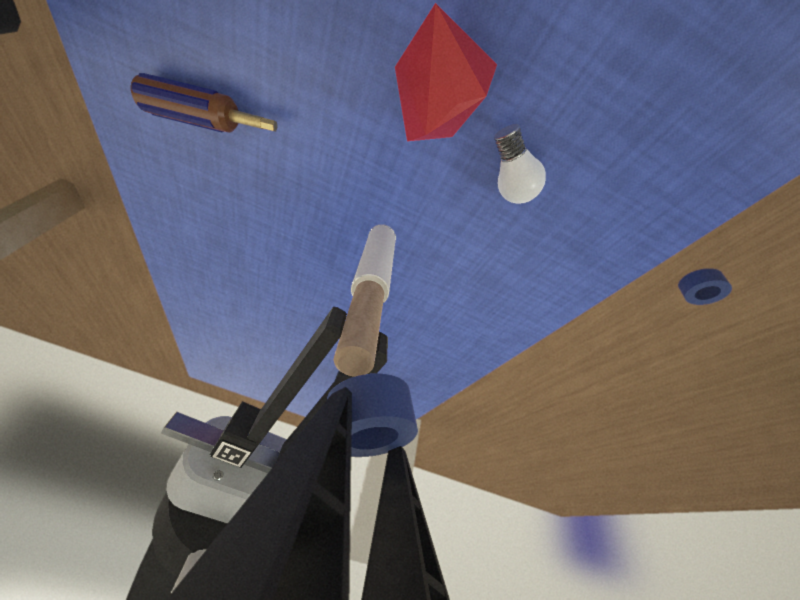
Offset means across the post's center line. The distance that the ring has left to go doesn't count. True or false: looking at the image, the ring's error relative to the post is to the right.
True
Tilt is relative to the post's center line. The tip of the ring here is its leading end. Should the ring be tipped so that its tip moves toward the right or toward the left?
Its tip should move toward the right.
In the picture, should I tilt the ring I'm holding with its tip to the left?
No
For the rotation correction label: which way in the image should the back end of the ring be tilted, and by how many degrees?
Left, 13°
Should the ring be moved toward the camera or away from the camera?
toward the camera
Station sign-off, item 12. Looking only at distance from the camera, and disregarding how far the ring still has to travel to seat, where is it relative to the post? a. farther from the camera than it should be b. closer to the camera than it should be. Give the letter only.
a
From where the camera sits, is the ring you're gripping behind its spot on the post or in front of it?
Behind
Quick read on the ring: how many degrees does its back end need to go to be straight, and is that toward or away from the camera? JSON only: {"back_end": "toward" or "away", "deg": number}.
{"back_end": "toward", "deg": 9}
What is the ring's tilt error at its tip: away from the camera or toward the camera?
The tip is off by 9° toward the camera.
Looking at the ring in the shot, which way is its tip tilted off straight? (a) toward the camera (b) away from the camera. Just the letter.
a
